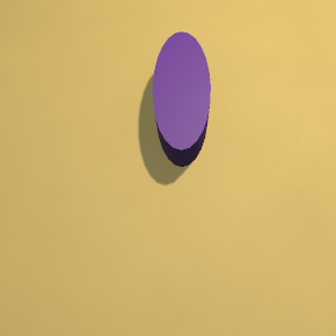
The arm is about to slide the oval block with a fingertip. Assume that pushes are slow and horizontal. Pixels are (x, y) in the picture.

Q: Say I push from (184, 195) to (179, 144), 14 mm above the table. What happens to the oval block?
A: It slides along with almost no turn.
